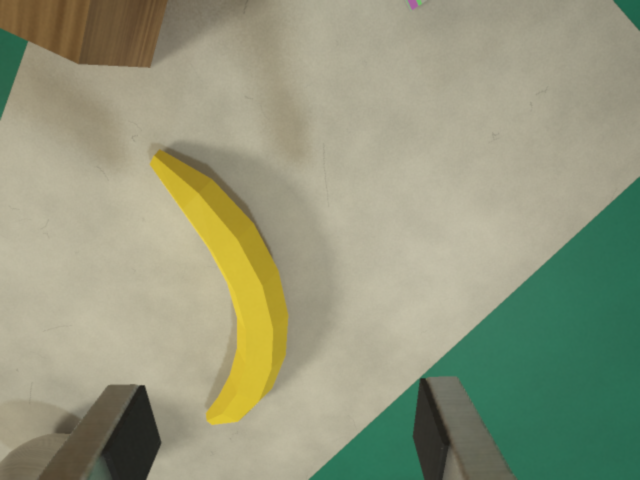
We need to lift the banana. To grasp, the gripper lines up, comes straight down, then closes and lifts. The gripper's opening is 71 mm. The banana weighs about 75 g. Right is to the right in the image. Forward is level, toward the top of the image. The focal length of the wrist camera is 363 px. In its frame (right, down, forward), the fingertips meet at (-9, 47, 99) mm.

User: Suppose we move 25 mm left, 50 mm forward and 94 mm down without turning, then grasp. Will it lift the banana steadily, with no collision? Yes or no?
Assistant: No
